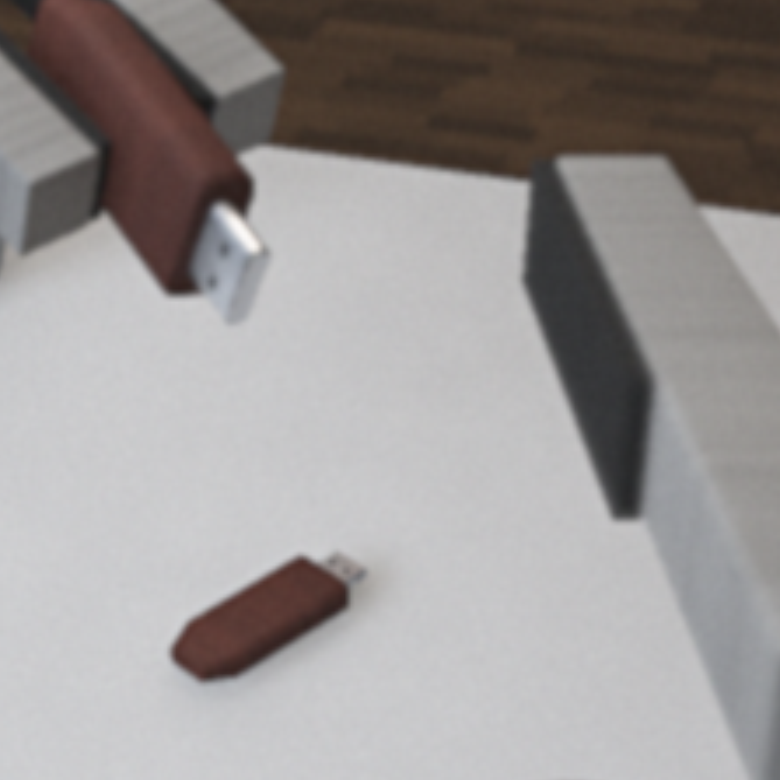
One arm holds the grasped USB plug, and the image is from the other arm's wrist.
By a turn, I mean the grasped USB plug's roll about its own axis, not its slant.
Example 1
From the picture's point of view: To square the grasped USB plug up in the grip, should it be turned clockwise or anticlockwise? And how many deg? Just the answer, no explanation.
Anticlockwise, 14 degrees

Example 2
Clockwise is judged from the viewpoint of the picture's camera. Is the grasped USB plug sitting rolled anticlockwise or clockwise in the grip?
Clockwise
